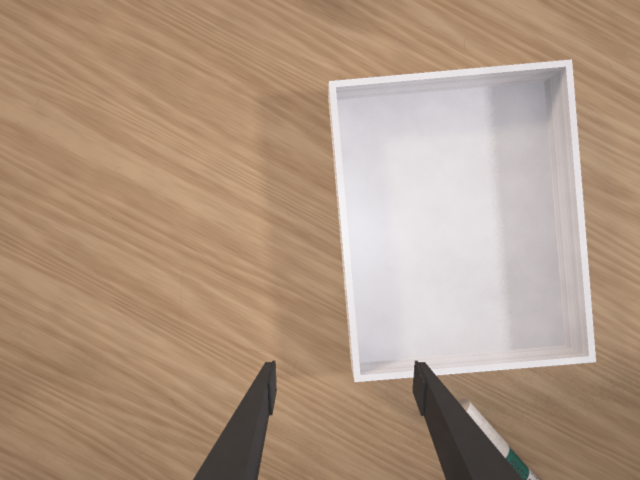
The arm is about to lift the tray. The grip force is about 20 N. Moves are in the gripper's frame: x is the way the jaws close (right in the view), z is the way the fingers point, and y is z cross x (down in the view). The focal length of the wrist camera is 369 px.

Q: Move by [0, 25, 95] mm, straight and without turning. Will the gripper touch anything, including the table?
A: Yes.
